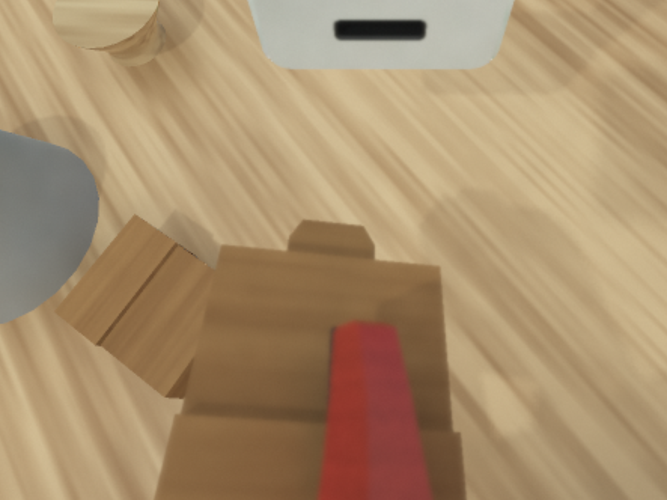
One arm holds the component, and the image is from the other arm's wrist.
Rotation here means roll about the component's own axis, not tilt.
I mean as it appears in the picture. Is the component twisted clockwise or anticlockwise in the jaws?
anticlockwise
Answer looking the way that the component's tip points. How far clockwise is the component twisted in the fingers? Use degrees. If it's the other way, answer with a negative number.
-19
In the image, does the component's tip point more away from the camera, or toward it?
away
